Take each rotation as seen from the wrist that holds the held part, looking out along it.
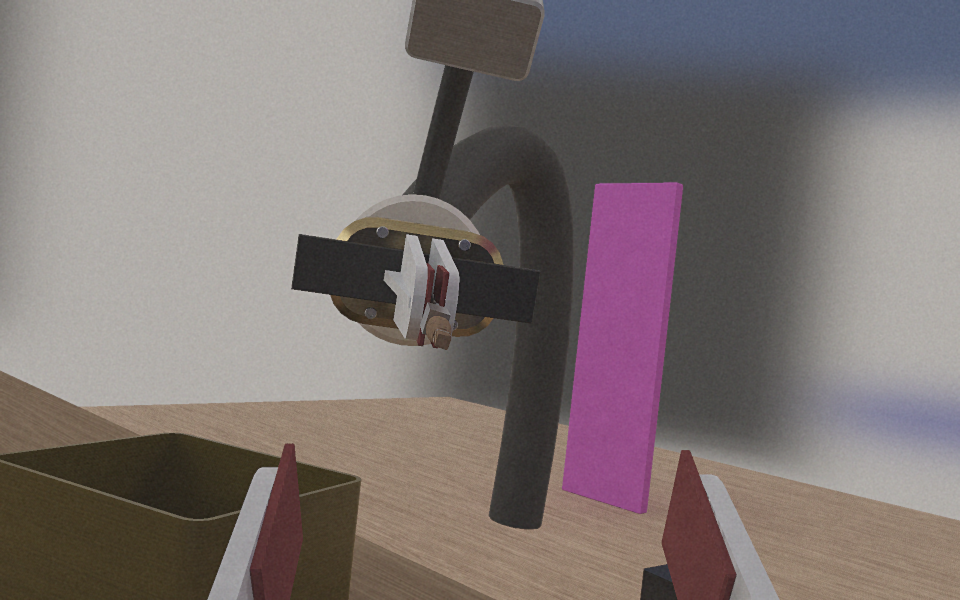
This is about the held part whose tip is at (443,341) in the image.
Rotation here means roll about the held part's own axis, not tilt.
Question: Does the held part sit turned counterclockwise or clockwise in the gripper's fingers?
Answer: Counterclockwise
